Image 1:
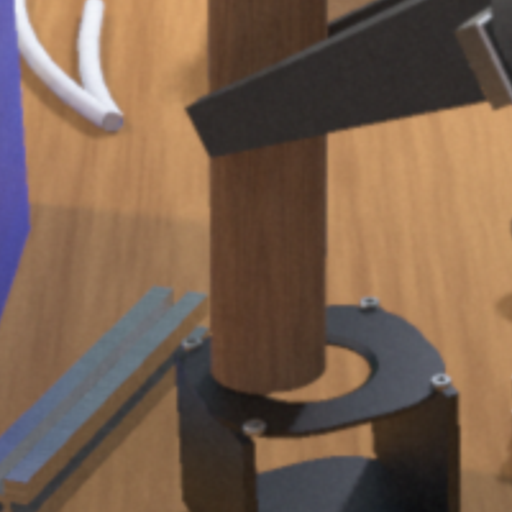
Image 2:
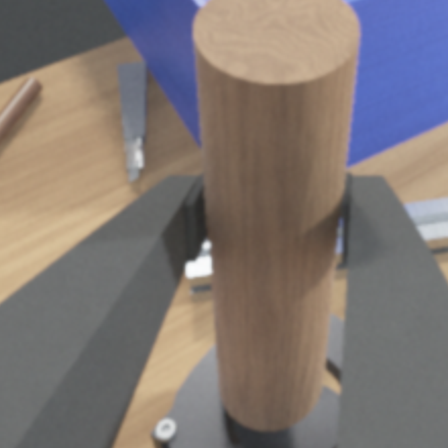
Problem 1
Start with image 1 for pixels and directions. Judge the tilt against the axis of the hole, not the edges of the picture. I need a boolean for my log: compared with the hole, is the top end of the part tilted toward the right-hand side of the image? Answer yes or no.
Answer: yes
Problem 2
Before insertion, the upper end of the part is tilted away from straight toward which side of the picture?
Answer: Right
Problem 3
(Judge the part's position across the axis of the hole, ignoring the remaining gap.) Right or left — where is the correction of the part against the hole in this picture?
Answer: Right
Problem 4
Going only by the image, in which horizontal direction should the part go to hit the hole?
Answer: Rightward
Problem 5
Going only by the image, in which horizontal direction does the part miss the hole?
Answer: Leftward
